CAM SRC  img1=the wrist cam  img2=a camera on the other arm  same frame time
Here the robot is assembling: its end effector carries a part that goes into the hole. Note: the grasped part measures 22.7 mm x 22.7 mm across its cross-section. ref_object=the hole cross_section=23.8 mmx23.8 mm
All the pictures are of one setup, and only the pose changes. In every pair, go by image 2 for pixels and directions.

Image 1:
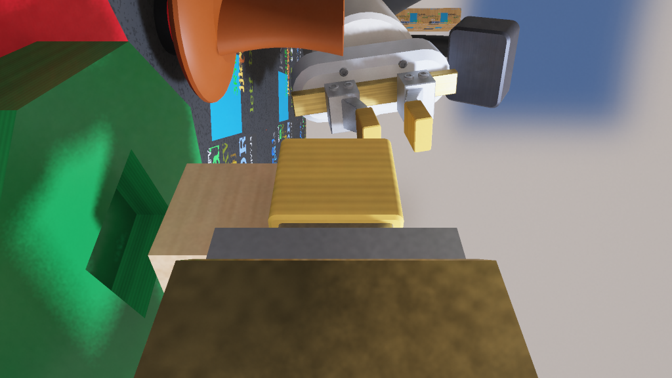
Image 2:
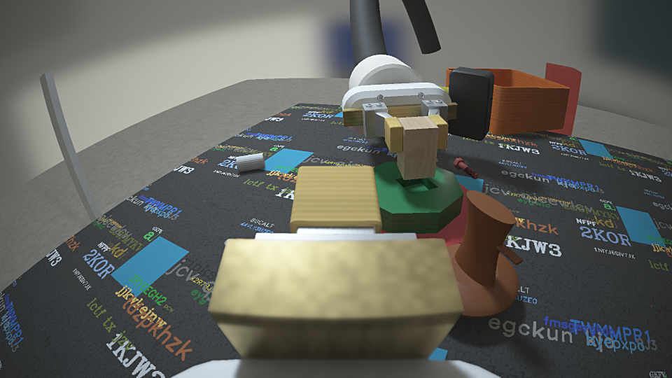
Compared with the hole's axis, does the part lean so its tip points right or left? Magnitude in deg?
0°
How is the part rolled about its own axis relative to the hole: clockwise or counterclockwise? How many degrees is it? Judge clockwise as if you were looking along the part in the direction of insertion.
clockwise, 15°
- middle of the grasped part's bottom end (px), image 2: (415, 170)
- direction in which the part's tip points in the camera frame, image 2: [0.08, 0.84, 0.53]

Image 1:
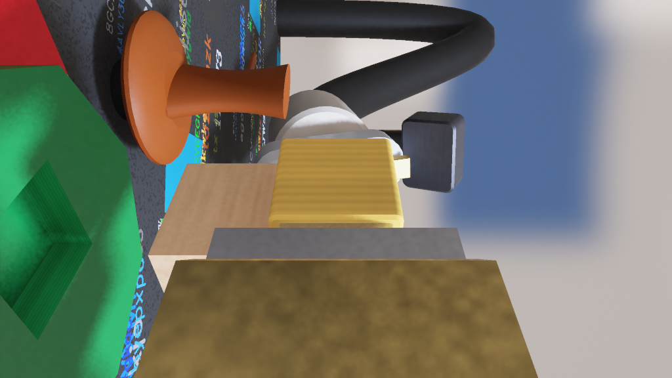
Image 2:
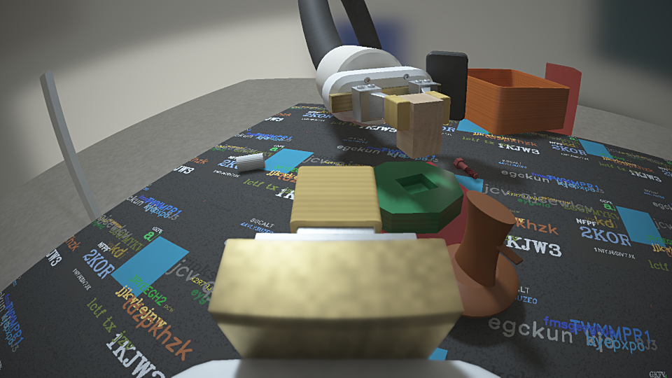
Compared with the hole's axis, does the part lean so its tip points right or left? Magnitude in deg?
0°
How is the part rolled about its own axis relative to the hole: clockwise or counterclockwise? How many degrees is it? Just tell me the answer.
0°
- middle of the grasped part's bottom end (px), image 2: (418, 149)
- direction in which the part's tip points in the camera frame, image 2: [0.07, 0.86, 0.50]

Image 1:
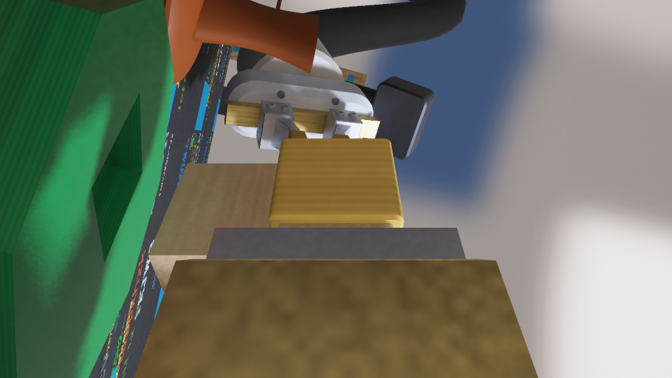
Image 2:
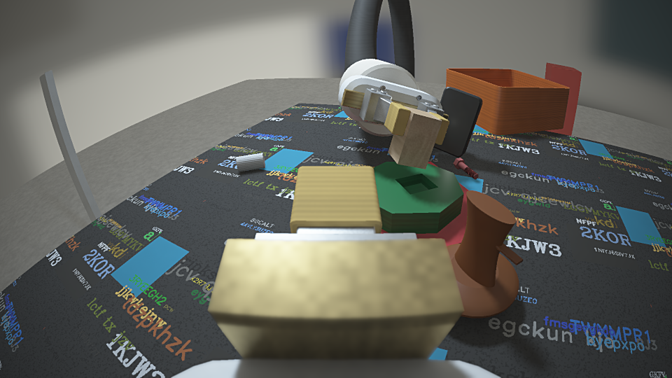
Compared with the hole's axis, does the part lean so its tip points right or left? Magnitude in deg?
left, 16°
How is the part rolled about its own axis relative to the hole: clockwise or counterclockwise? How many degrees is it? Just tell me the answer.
clockwise, 9°
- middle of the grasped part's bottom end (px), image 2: (406, 160)
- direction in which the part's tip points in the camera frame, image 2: [-0.23, 0.88, 0.43]

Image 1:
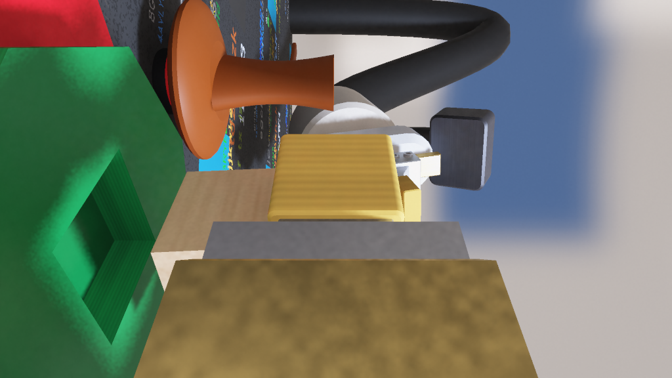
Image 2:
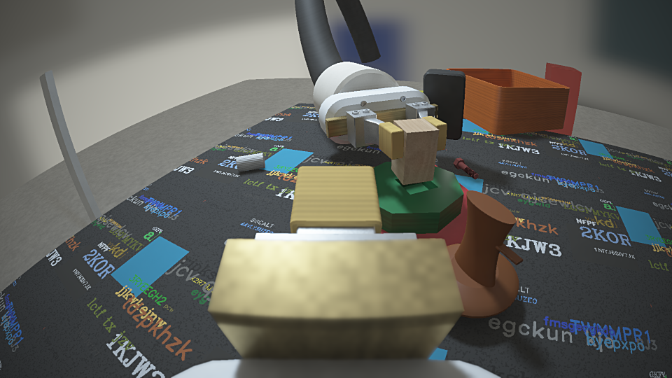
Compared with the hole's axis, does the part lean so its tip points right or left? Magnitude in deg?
left, 2°
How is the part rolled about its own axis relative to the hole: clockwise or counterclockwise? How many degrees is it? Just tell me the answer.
clockwise, 6°
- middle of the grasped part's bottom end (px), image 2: (411, 174)
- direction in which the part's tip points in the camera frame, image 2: [0.04, 0.85, 0.53]
